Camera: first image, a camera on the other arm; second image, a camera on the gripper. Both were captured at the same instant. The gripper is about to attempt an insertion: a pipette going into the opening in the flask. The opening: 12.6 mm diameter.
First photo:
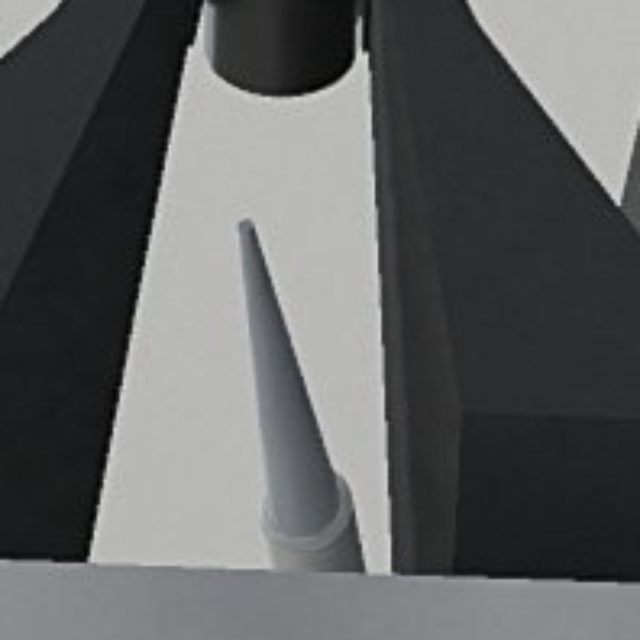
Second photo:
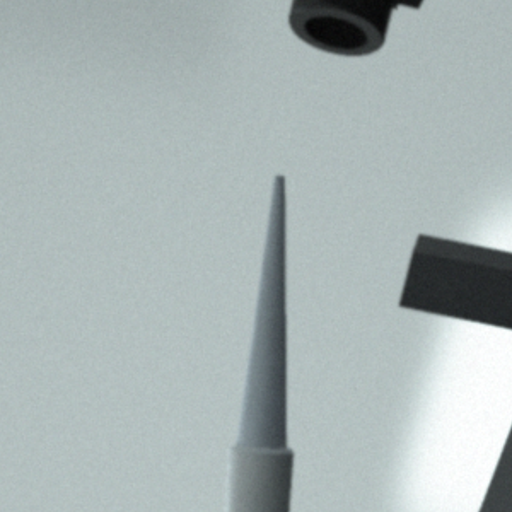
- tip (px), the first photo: (245, 225)
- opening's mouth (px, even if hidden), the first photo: (281, 51)
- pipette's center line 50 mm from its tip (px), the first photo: (300, 485)
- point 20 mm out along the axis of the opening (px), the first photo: (278, 175)
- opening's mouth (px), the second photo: (335, 33)
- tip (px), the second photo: (279, 176)
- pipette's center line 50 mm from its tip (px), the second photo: (262, 428)
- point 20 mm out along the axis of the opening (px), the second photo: (309, 143)
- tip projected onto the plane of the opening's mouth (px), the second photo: (314, 24)
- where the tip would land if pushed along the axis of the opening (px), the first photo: (246, 56)

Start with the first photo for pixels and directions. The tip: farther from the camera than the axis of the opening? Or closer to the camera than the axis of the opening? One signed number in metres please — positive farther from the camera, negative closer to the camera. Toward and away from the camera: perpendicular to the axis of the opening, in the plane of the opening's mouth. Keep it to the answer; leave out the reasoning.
-0.001

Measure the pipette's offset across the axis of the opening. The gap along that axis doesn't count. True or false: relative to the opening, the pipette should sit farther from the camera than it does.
True

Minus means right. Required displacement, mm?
-4 mm

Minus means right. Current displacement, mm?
4 mm

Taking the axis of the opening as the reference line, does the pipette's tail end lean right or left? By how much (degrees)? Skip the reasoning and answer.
right, 10 degrees

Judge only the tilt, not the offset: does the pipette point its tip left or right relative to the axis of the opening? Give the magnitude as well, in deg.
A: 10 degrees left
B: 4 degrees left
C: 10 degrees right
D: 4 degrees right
A
